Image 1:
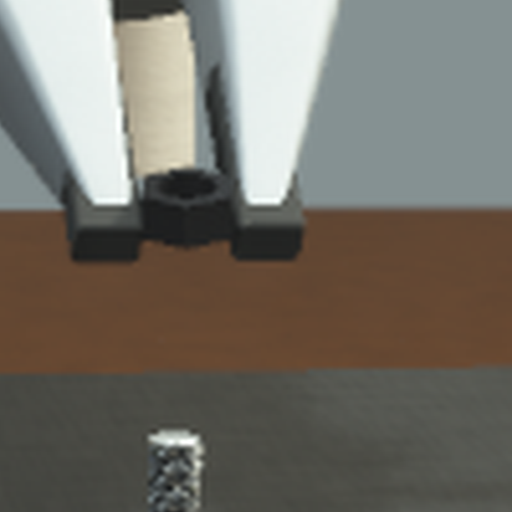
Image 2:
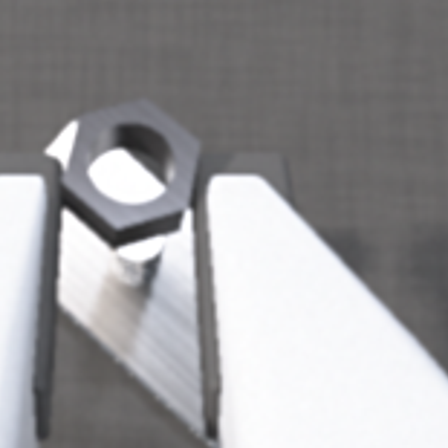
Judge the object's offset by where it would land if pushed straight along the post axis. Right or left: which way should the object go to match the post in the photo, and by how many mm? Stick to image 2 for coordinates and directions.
Right, 1.3 mm
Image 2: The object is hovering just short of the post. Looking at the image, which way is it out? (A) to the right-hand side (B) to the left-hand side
B
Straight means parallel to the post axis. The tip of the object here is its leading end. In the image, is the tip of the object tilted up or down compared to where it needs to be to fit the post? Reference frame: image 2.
down
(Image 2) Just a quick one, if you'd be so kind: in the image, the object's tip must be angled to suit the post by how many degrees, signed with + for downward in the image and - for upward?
-13°
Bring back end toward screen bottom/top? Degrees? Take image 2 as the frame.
Toward screen bottom, 13°
